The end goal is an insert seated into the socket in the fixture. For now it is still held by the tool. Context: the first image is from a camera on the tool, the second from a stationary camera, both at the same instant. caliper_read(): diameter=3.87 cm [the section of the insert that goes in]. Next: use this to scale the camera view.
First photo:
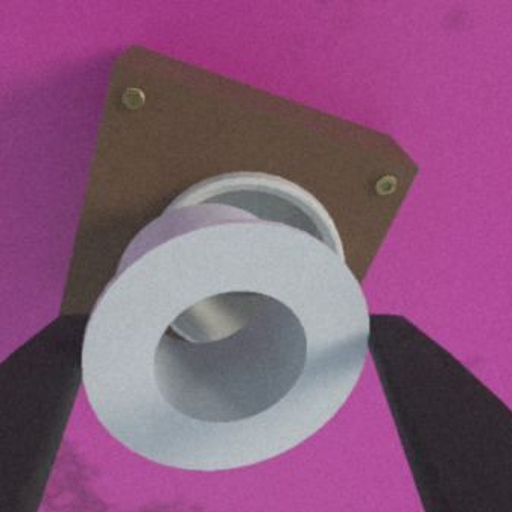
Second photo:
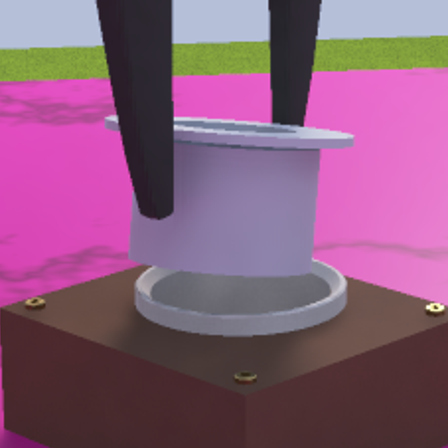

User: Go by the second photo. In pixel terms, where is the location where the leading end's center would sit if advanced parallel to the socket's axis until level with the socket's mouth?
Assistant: [220, 293]
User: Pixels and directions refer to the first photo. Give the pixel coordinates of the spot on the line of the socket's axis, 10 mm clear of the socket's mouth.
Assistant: [245, 296]
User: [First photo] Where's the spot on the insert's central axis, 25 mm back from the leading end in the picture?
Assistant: [227, 349]
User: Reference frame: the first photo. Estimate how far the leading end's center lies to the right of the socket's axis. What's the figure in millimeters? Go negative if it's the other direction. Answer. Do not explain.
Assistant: -9
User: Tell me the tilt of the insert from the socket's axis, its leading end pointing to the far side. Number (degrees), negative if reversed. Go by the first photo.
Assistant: +1
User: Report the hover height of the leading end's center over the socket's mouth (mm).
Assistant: 7 mm
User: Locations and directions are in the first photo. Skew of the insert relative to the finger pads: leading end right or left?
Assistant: Left
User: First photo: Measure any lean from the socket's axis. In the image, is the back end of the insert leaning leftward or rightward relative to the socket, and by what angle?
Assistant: Rightward, 12°
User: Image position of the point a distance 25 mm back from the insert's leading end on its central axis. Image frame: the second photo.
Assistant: [228, 144]
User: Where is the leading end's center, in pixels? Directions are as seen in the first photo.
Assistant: [204, 288]
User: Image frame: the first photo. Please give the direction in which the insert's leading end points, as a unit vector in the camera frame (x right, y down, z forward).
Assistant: [-0.21, -0.50, 0.84]
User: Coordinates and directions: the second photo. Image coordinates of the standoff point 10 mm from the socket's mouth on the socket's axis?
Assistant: [240, 236]
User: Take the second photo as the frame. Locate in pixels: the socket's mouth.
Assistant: [240, 281]
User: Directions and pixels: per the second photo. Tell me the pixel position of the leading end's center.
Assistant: [220, 263]
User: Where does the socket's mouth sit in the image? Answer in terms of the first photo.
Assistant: [244, 275]
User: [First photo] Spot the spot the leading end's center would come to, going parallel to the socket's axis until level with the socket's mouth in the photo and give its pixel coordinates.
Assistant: [205, 274]
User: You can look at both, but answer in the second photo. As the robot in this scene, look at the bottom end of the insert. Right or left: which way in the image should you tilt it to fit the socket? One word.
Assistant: right
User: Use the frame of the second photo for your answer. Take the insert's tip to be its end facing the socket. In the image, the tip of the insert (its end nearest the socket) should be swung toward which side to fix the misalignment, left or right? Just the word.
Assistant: right
